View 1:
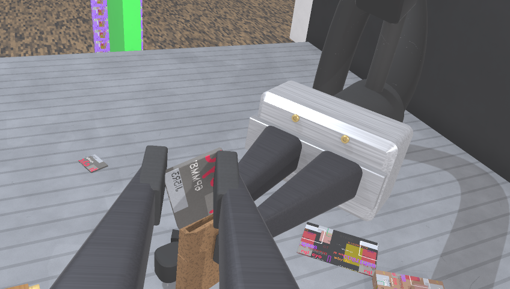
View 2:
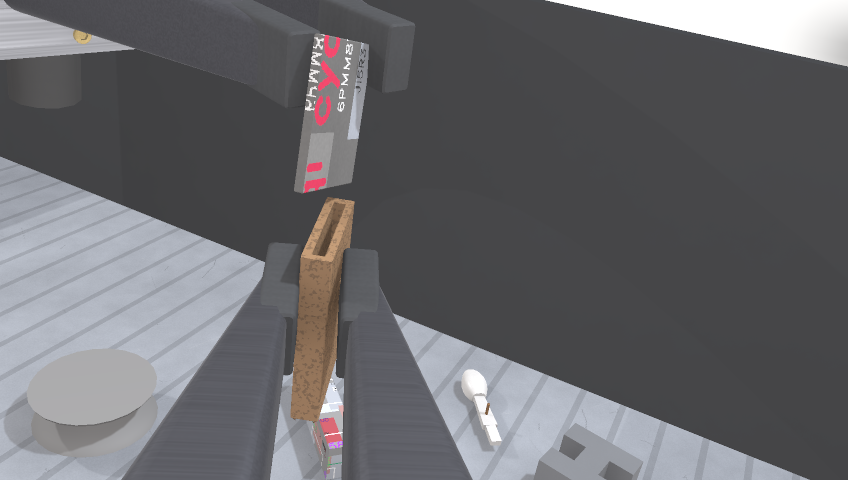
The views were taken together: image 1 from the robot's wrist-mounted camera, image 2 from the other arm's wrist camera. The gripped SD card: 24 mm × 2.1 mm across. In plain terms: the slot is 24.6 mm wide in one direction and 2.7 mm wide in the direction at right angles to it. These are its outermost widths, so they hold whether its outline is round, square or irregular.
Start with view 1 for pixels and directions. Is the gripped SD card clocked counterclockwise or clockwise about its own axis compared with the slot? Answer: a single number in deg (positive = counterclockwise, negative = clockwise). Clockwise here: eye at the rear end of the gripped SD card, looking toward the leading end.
-17
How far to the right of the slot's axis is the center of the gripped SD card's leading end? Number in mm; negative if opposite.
-2.1
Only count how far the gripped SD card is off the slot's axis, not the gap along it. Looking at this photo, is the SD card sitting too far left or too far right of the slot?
It's sitting too far left.
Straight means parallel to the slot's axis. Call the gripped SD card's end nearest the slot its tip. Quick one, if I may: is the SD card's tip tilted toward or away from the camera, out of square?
Away
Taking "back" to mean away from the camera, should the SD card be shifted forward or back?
back
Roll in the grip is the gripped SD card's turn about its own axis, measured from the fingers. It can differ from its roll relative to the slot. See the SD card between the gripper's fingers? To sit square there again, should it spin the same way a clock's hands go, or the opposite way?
It should spin the same way as a clock's hands, by 26°.
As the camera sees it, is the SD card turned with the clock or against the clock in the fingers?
against
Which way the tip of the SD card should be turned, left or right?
It should be turned to the left.
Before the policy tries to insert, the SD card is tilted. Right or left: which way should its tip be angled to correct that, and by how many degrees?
Left, 12 degrees
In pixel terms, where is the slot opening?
(209, 218)
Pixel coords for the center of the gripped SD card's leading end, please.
(204, 215)
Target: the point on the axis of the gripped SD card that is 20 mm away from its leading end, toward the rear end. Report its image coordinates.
(197, 182)
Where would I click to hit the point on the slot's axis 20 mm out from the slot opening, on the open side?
(213, 181)
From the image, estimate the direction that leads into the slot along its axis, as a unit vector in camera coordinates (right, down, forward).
[-0.14, 0.85, 0.51]
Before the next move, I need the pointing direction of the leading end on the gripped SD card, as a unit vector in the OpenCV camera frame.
[0.07, 0.74, 0.67]
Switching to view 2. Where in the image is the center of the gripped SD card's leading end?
(324, 187)
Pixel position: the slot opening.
(329, 227)
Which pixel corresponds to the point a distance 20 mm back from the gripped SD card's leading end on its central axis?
(337, 96)
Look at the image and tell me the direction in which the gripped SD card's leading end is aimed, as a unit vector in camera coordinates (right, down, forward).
[-0.17, 0.96, 0.23]
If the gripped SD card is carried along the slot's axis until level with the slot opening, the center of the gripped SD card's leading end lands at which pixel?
(322, 213)
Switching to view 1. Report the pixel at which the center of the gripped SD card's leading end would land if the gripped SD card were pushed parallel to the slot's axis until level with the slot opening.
(203, 227)
